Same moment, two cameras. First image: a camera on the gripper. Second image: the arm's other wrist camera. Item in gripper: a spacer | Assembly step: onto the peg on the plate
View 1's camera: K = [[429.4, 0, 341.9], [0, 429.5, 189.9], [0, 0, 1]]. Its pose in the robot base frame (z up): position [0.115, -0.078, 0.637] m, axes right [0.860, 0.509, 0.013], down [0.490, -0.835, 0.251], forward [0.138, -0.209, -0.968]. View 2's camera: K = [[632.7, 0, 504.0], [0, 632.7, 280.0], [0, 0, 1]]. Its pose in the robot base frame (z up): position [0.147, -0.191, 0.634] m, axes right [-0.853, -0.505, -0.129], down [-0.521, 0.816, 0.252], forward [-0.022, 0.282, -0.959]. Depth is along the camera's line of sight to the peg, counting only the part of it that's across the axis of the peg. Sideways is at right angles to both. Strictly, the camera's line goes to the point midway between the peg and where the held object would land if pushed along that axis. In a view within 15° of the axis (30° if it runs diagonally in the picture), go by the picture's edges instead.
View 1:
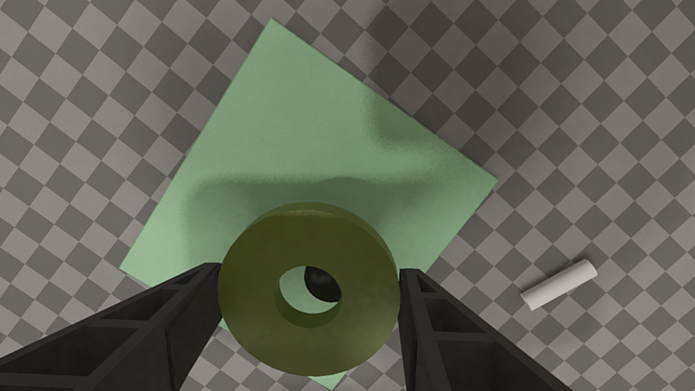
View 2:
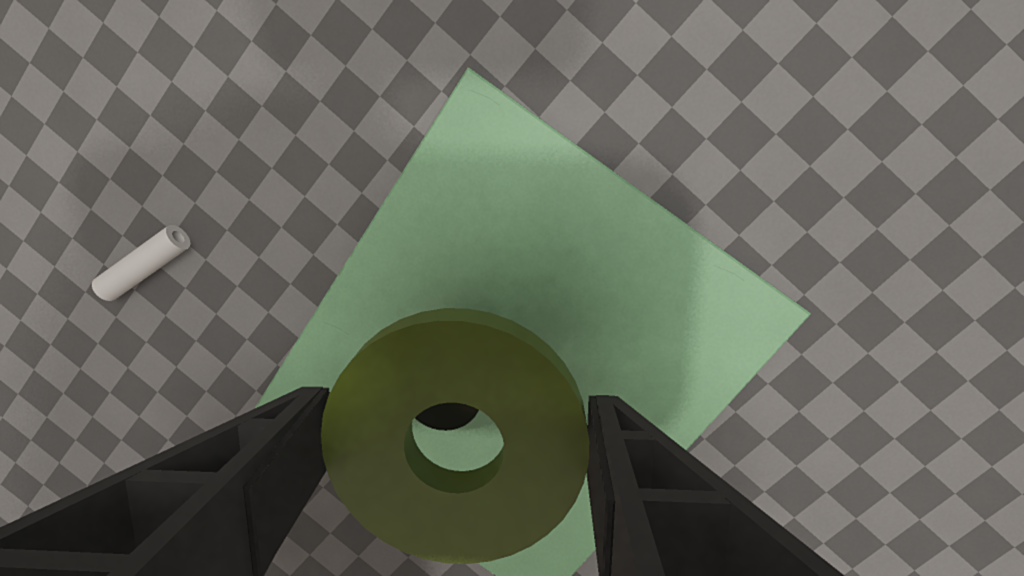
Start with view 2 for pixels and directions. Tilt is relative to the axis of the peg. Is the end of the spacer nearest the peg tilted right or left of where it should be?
left
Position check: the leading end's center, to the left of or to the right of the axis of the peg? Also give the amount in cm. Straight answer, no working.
0.61 cm right
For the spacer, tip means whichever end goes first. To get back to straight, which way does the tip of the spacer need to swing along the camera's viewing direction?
Toward the camera
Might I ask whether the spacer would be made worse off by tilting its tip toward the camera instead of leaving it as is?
No
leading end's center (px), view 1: (311,284)
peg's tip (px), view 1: (331,277)
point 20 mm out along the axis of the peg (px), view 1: (331,312)
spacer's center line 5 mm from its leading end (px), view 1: (309,293)
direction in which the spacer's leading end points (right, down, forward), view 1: [0.06, -0.25, 0.97]
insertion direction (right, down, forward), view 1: [-0.01, -0.25, 0.97]
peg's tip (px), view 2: (441,393)
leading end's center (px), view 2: (459,428)
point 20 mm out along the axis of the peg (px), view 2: (415,441)
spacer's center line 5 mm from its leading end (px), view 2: (455,441)
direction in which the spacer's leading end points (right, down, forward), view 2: [0.06, -0.25, 0.97]
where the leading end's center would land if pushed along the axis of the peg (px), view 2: (468,406)
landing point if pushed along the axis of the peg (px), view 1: (313,269)
